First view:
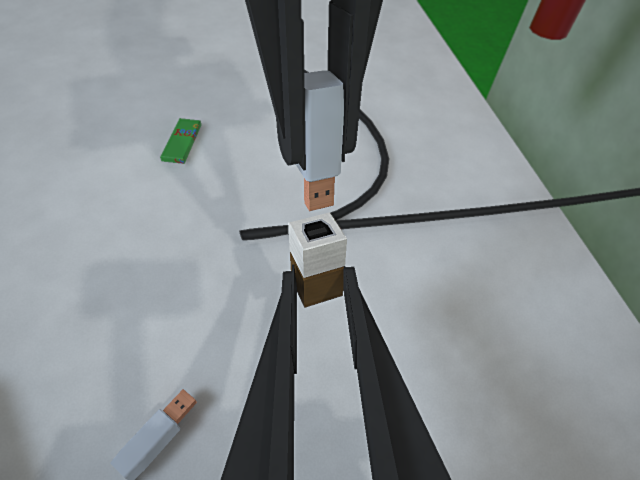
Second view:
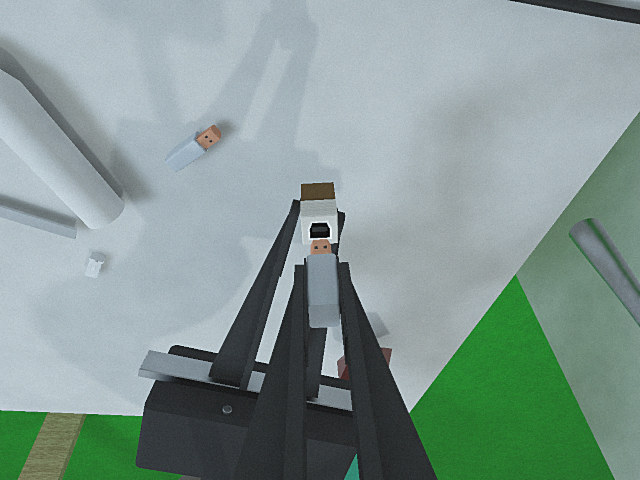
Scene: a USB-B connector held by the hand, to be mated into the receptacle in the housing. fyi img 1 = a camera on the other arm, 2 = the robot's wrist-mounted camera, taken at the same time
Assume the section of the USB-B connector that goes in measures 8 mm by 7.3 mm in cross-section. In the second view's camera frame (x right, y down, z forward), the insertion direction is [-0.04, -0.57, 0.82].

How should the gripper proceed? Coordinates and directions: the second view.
It's lined up and straight, so guide it straight in.

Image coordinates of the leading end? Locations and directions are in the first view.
x=317, y=202

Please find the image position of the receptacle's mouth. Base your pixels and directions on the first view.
x=317, y=229

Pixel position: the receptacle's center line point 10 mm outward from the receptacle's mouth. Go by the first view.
x=317, y=205

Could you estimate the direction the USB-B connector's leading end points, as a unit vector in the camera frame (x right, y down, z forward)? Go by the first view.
[-0.02, 0.74, 0.68]

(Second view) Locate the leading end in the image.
x=320, y=246

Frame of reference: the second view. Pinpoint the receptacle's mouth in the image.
x=319, y=230

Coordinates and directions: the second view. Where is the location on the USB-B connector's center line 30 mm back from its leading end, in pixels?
x=323, y=298

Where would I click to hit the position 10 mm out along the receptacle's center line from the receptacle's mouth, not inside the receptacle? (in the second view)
x=320, y=244

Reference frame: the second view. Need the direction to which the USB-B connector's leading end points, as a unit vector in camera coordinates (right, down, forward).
[-0.04, -0.57, 0.82]

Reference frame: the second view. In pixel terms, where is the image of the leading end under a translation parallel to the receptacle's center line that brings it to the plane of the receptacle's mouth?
x=319, y=230

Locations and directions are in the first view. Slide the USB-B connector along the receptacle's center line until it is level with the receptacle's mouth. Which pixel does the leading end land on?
x=317, y=229
